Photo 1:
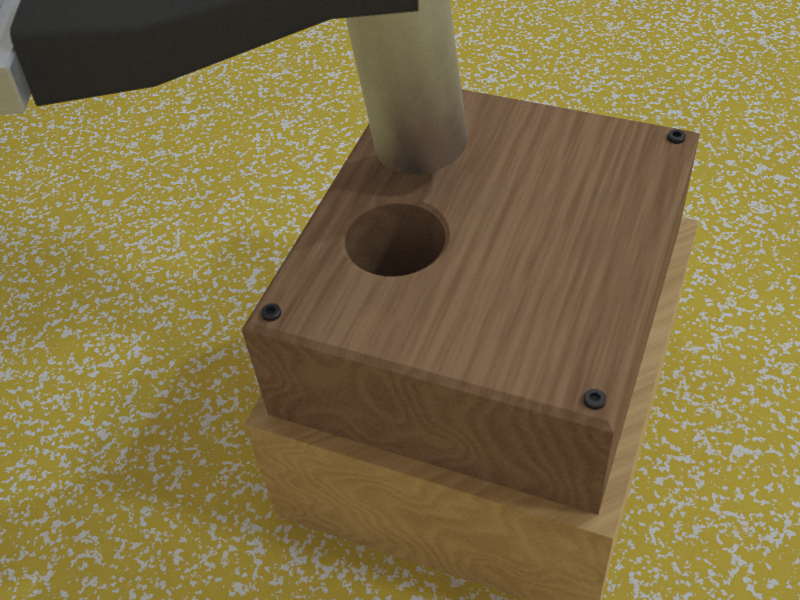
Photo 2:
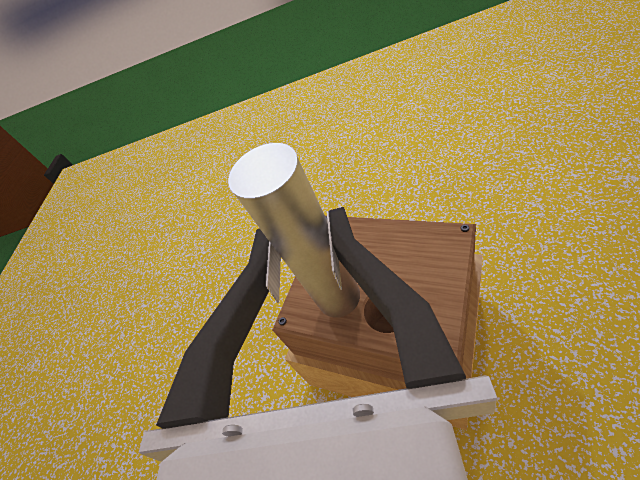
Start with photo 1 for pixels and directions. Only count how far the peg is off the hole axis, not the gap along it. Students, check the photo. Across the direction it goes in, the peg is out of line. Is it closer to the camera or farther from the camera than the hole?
Farther
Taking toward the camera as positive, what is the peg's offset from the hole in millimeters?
-23.2 mm
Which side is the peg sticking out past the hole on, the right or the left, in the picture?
right
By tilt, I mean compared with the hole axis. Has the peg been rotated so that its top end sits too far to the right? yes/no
no
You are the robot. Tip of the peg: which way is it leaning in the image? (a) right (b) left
a
